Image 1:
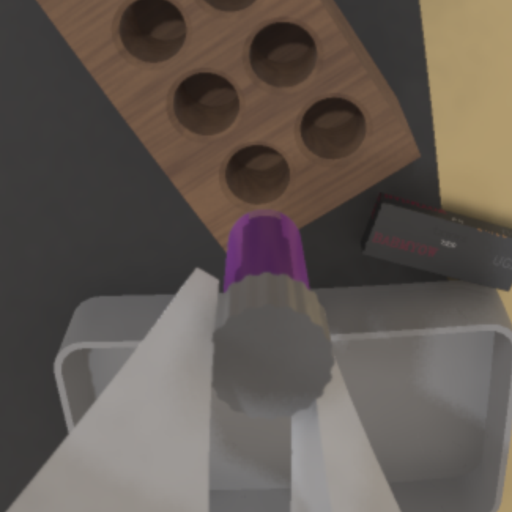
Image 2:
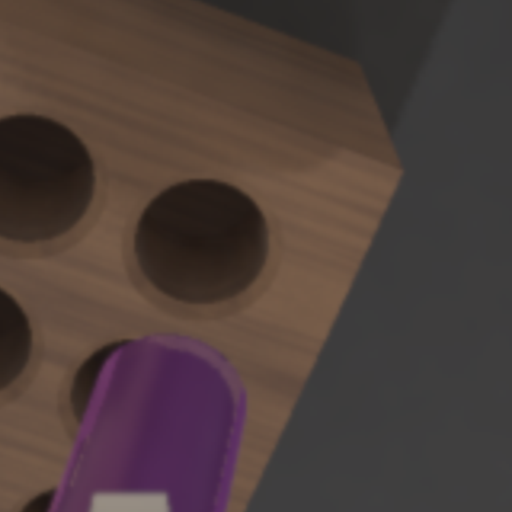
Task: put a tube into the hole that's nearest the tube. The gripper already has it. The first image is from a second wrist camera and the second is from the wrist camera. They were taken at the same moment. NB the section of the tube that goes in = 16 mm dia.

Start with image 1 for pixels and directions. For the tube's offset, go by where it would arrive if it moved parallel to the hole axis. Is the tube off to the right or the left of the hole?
It's off to the right.
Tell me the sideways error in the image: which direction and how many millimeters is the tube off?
Right, 2.5 mm
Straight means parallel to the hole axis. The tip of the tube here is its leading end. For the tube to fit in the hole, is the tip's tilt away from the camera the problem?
Yes
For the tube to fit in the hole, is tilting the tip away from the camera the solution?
No
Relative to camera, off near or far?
Near
